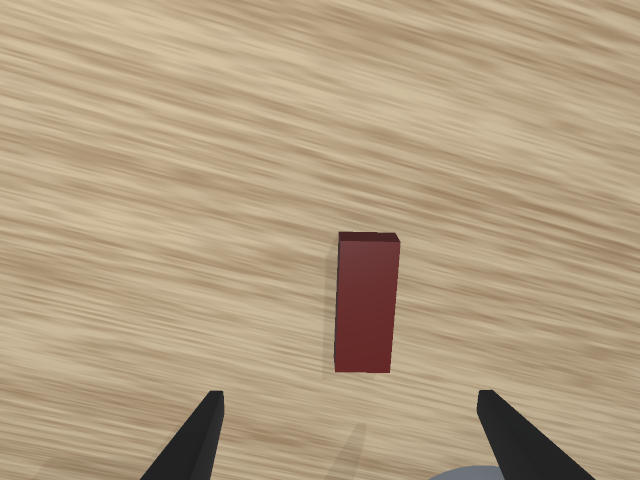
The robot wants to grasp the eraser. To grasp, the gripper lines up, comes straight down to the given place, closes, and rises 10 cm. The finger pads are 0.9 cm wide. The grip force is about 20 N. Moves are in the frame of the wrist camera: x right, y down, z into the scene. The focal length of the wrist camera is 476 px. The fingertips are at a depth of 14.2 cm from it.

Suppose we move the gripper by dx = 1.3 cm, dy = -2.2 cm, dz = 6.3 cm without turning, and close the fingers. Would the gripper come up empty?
No
